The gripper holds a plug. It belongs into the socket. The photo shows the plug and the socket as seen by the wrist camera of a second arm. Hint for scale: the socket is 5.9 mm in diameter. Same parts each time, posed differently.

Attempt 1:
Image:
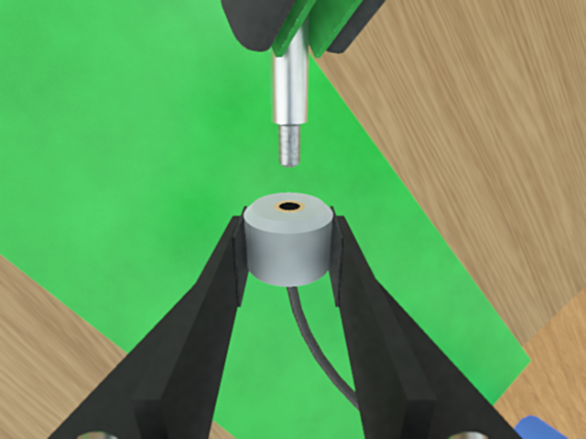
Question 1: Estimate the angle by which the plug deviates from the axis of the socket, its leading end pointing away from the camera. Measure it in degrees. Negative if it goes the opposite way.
0.0

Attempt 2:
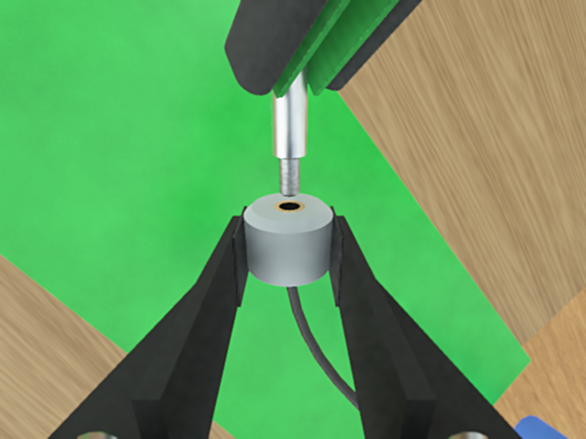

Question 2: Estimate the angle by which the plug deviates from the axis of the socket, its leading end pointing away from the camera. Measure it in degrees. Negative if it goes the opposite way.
0.0

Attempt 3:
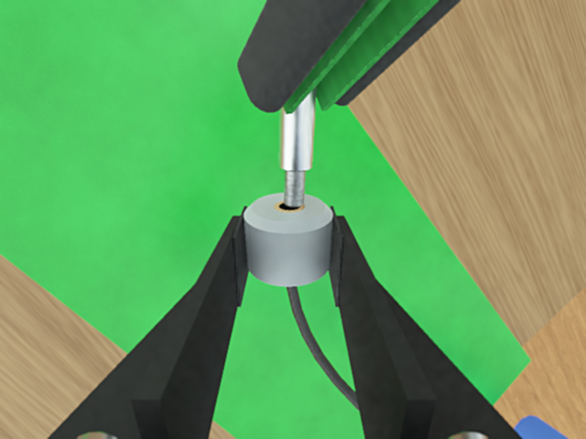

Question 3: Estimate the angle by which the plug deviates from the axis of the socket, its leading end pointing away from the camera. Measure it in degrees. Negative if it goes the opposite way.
-1.1

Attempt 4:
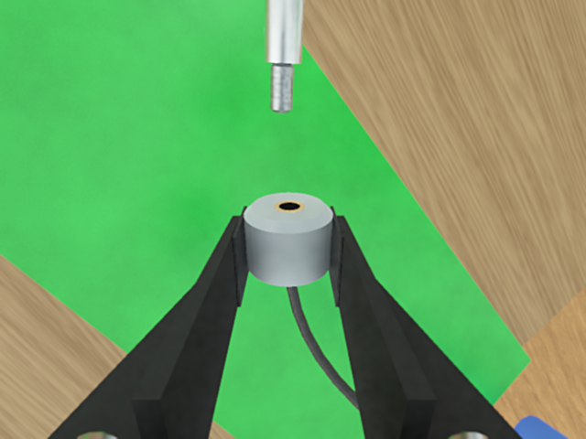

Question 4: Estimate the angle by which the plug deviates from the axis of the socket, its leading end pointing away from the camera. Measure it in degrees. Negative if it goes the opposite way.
0.7
